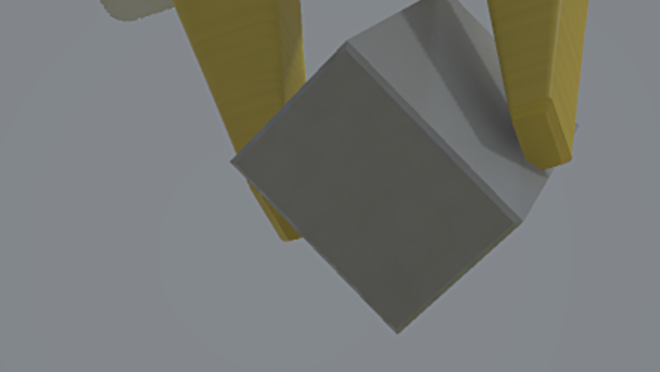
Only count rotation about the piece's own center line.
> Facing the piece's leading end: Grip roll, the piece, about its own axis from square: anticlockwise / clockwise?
anticlockwise
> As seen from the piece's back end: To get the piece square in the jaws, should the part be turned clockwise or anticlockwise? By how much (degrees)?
anticlockwise, 27.9 degrees
